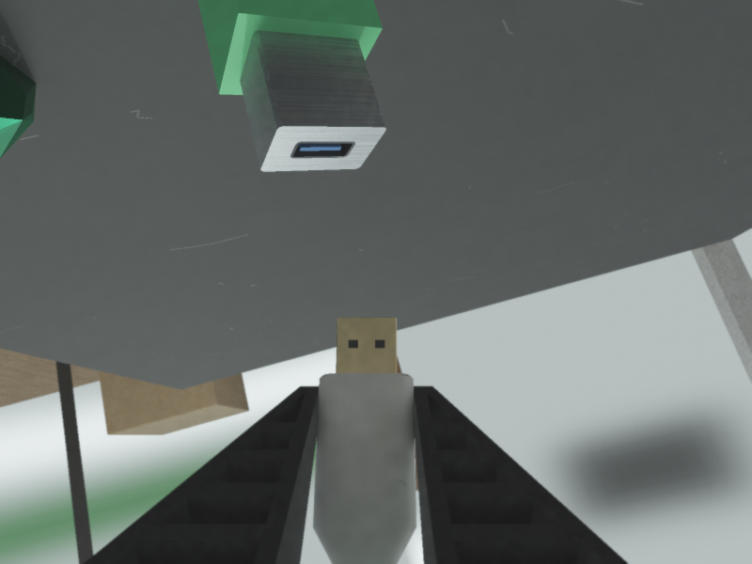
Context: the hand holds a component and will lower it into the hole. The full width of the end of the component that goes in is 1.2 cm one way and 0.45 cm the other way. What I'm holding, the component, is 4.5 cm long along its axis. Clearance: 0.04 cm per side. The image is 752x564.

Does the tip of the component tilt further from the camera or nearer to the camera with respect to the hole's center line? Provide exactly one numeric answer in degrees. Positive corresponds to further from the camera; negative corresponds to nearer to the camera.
+8
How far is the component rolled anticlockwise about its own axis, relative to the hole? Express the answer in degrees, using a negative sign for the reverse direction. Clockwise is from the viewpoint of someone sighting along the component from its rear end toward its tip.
+24
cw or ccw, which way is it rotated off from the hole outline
ccw
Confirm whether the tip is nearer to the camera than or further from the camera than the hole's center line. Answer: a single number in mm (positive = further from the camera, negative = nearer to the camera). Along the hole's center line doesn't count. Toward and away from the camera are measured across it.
+3
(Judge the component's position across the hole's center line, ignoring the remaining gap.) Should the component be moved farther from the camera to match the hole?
No
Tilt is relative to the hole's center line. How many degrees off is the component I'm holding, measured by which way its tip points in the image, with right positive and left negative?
15°
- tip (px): x=367, y=320
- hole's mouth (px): x=323, y=149
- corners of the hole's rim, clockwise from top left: x=299, y=143, x=353, y=142, x=345, y=155, x=292, y=156
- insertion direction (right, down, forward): [-0.27, -0.93, 0.26]
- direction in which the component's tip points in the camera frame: [0.00, -0.92, 0.39]
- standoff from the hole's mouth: 39 mm
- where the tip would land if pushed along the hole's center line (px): x=322, y=156
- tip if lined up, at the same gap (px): x=369, y=317
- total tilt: 17°
